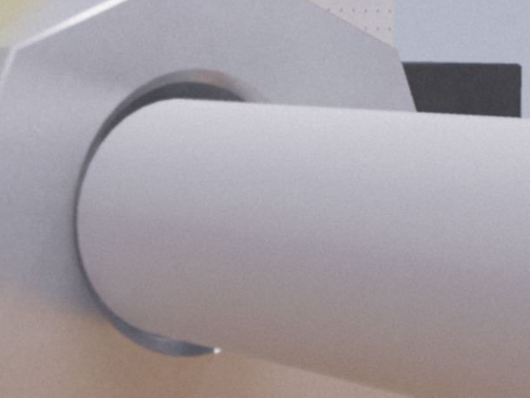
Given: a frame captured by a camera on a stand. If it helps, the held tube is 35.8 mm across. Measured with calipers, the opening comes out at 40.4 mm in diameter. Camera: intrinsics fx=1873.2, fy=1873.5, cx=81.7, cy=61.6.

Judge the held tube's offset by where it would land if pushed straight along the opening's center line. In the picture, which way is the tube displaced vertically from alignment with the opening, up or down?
Down

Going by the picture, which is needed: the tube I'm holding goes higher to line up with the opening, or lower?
higher

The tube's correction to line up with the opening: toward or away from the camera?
Away

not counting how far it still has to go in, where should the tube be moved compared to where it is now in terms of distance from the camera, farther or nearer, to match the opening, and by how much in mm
farther, 4.1 mm
